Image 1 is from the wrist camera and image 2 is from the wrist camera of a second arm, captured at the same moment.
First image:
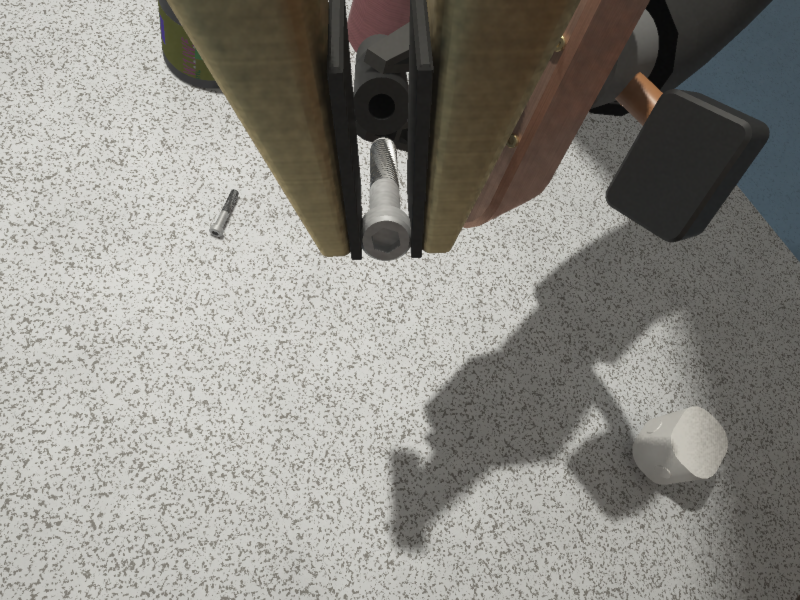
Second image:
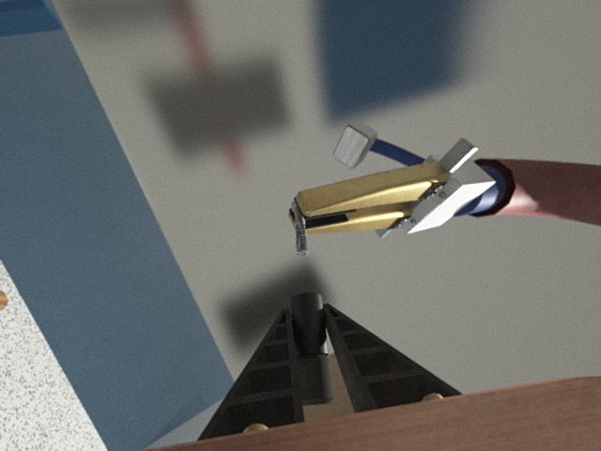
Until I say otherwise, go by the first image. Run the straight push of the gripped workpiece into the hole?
Yes. It's lined up and straight, so push it straight in.
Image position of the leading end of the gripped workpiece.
x=383, y=149
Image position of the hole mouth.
x=381, y=107
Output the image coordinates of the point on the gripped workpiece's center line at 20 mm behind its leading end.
x=384, y=192
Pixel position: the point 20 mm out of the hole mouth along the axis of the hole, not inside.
x=382, y=140
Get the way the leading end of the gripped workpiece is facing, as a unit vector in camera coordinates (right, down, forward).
[-0.03, -0.64, 0.77]
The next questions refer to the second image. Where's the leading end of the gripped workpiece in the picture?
x=302, y=253
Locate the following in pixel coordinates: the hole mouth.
x=306, y=298
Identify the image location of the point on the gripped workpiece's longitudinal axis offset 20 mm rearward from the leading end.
x=300, y=224
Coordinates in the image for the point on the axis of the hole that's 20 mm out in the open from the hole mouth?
x=303, y=261
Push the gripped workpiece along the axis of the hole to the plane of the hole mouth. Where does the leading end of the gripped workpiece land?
x=305, y=298
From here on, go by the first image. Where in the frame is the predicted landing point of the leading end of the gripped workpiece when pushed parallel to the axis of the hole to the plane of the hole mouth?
x=381, y=107
